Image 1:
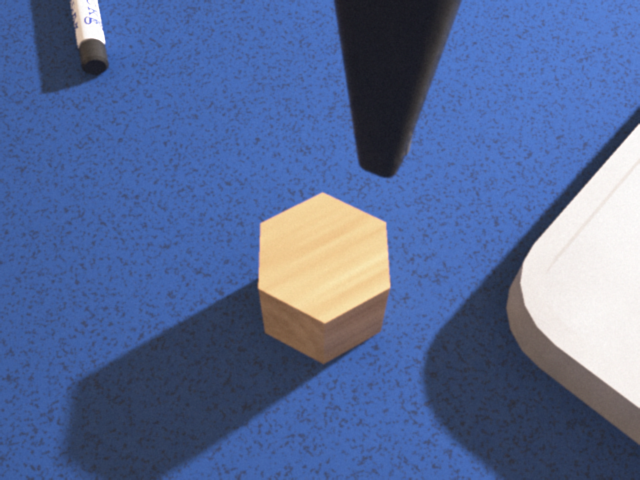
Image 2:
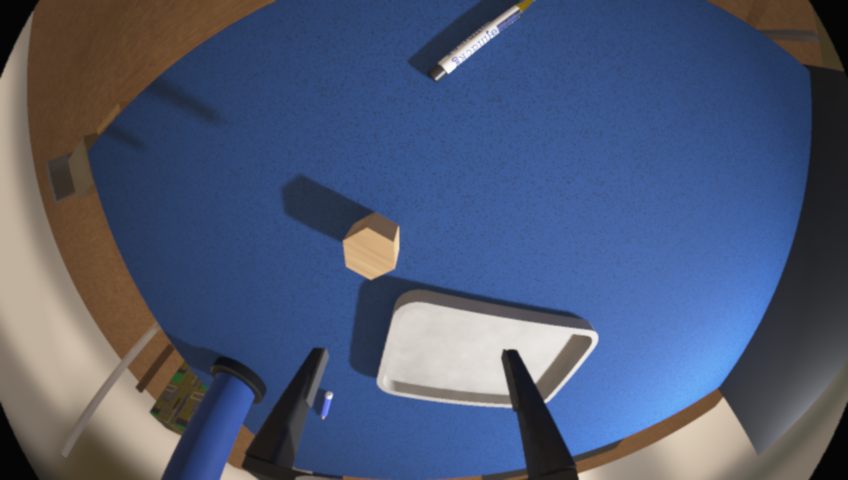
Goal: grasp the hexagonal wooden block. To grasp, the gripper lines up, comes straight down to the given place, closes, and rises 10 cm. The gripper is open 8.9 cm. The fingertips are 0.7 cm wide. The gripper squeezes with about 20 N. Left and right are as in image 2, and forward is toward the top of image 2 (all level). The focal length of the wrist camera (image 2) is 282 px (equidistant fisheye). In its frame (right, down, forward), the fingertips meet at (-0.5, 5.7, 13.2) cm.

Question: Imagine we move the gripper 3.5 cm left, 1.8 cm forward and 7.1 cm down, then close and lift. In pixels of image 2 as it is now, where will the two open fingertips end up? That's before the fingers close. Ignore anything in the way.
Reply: (308, 255) and (432, 255)

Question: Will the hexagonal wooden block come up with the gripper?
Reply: No.
